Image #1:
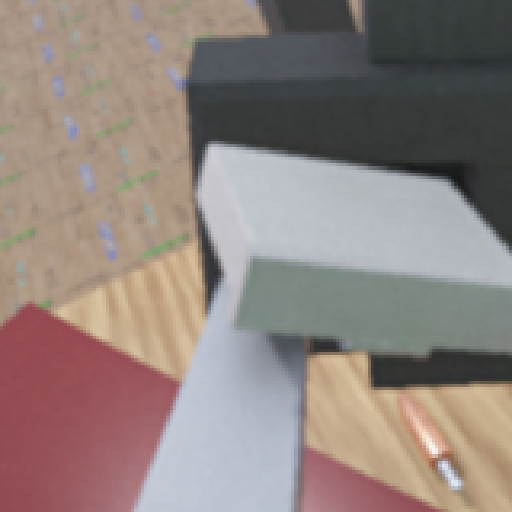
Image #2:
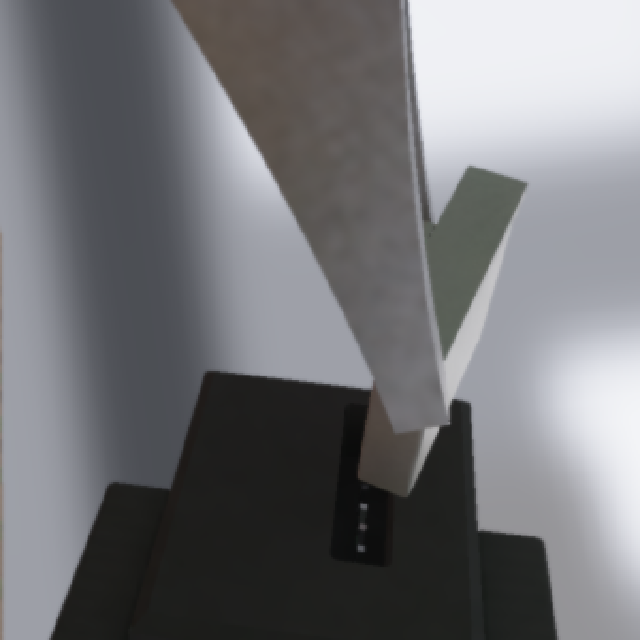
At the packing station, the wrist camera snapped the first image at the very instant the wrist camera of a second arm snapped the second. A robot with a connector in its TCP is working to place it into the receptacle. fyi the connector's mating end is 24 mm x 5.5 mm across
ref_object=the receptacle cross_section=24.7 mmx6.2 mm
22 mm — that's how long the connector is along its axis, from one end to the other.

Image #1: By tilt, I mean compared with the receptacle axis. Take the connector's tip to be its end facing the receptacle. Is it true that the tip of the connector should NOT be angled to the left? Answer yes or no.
yes

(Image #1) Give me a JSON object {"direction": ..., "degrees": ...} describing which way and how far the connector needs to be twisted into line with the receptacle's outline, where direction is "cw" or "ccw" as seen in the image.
{"direction": "ccw", "degrees": 18}

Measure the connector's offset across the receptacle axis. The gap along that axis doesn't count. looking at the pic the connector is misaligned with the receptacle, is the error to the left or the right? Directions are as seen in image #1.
to the left

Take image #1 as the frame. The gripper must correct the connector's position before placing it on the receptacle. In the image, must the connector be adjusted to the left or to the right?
To the right

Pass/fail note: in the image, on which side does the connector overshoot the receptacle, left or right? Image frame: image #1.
Left

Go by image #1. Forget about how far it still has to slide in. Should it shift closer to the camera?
No

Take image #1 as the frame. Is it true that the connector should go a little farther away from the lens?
Yes

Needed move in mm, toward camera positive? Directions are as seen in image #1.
-5.1 mm

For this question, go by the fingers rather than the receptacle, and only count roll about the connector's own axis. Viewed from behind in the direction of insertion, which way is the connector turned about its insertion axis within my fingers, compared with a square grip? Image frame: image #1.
Clockwise
